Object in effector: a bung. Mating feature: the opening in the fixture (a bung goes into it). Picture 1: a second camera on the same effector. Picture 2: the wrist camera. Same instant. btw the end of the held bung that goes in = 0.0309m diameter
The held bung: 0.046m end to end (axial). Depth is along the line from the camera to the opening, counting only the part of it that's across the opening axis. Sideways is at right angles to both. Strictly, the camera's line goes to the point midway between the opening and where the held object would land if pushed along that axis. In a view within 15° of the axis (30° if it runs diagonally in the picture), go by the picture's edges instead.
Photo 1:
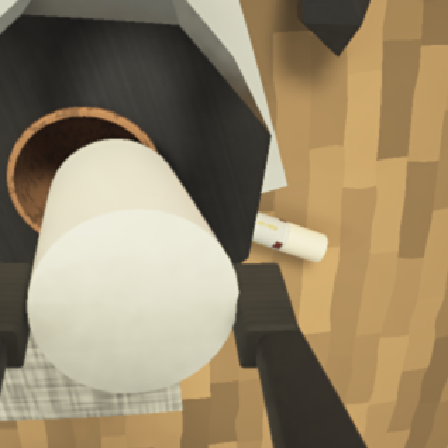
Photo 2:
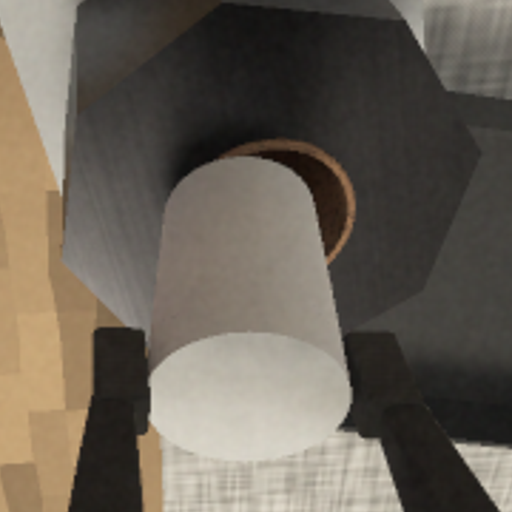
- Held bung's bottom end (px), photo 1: [114, 203]
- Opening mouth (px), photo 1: [84, 182]
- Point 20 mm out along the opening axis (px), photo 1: [78, 231]
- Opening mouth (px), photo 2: [267, 222]
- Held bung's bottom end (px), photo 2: [238, 218]
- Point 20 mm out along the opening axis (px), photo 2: [284, 280]
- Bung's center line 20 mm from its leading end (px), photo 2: [241, 290]
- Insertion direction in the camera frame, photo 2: [0.00, -0.65, 0.76]
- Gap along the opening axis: 3.8 mm
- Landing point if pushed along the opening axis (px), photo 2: [235, 208]
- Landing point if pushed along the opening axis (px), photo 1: [115, 194]
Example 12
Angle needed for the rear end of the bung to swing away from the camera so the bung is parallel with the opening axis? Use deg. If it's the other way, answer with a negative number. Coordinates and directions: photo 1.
+9
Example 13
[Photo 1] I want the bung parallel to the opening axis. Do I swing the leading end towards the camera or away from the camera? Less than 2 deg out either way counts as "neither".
Towards
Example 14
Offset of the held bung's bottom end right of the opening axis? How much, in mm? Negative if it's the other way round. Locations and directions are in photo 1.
+6.9
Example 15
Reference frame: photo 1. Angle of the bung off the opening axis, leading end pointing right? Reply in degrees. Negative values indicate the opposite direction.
-4
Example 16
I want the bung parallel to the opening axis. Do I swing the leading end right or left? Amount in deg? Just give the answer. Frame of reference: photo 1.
4 deg right
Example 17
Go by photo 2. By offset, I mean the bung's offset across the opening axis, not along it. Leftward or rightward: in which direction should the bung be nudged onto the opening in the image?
Rightward
